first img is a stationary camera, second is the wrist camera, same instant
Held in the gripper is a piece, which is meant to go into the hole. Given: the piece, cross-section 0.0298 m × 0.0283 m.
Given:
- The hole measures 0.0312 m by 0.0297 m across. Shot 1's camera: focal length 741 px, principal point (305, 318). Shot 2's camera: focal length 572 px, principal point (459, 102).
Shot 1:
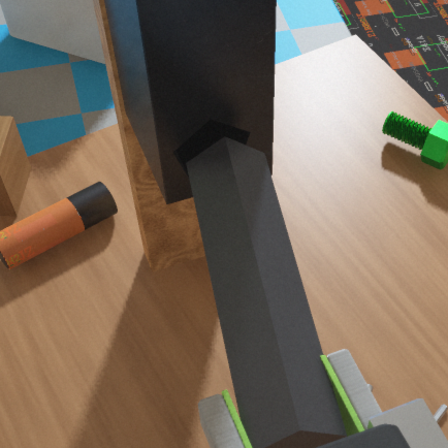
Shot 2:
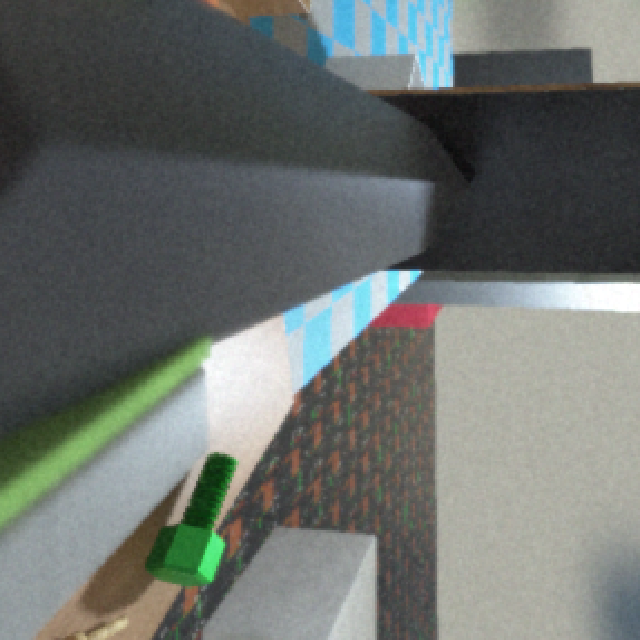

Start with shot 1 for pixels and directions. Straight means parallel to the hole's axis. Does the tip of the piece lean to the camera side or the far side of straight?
It leans to the far side, by 3°.
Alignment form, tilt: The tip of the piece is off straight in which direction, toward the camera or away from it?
The tip is off straight by 3° away from the camera.
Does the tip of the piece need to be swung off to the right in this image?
No.
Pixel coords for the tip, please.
(226, 167)
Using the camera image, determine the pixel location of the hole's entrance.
(212, 151)
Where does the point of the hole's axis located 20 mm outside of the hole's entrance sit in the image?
(231, 187)
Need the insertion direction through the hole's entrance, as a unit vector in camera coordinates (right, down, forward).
[-0.40, -0.77, 0.49]
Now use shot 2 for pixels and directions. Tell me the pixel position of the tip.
(407, 186)
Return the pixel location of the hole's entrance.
(414, 173)
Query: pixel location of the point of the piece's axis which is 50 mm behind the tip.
(330, 182)
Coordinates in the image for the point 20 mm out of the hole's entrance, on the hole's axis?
(394, 186)
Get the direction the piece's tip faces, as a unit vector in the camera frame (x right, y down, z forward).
[0.16, 0.16, 0.98]
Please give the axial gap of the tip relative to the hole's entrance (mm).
10.1 mm
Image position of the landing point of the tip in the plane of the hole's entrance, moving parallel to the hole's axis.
(416, 180)
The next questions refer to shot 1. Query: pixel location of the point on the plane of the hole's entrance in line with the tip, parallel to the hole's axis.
(216, 149)
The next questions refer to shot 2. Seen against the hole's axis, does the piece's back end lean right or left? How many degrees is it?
Left, 1°
